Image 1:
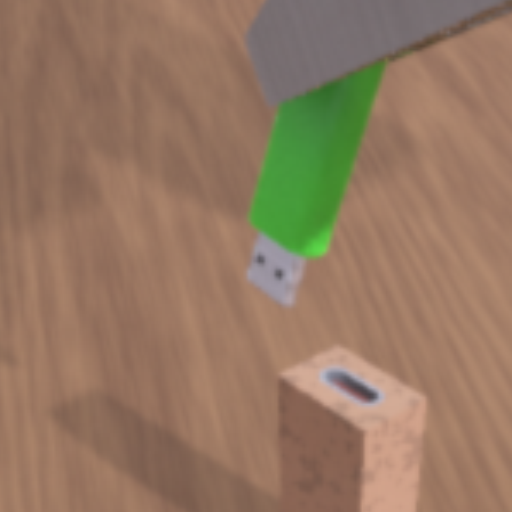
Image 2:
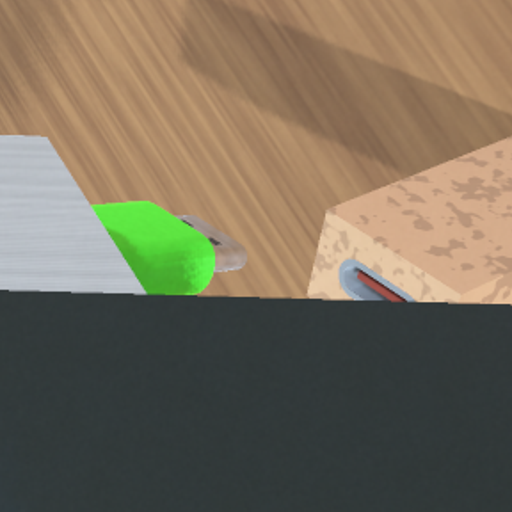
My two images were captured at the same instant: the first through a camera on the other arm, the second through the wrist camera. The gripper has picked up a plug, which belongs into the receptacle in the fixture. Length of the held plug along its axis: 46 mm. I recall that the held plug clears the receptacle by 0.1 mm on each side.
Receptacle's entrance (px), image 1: (351, 386)
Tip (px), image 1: (269, 291)
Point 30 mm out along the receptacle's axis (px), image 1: (361, 135)
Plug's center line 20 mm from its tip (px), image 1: (319, 125)
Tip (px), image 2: (215, 241)
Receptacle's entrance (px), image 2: (378, 295)
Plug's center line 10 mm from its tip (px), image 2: (149, 249)
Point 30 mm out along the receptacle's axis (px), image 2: (122, 410)
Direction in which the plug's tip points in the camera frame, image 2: [0.72, -0.13, 0.68]
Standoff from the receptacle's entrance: 7 mm
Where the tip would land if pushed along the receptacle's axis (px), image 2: (264, 222)
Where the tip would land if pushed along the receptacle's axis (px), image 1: (270, 338)
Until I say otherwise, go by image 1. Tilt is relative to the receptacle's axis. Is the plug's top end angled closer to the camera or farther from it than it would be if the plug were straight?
It's angled farther from the camera.
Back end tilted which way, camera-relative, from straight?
Away from the camera.
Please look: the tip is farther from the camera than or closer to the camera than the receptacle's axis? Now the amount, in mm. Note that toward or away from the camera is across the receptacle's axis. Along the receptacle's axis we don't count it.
Farther, 11 mm
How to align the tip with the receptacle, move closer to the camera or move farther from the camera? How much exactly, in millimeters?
Closer, 11 mm
